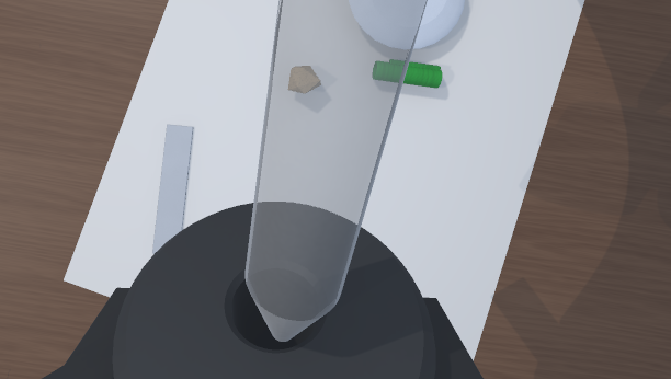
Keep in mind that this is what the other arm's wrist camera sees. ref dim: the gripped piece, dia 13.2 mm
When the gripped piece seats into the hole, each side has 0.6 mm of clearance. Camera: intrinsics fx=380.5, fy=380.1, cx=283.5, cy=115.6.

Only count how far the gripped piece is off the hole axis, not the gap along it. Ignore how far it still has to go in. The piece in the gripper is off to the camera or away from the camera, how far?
To the camera, 5.2 mm.
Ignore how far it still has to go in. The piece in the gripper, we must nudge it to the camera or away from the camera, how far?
Away from the camera, 5.2 mm.
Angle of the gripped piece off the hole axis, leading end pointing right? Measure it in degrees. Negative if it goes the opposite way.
-6
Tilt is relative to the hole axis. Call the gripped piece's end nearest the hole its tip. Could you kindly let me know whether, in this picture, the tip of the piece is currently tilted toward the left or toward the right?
The tip is tilted toward the left.
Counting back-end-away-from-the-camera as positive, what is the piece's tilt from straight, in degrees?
2 degrees
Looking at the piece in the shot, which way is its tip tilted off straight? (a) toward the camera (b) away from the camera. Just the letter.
a
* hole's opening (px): (276,300)
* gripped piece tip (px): (282,331)
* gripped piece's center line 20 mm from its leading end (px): (303,230)
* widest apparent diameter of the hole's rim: 90 px
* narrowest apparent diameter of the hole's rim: 81 px
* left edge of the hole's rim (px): (231,298)
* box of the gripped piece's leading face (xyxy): [271, 320, 293, 341]
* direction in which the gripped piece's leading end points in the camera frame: [-0.13, 0.89, 0.44]
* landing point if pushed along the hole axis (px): (282,332)
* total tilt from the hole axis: 6 deg
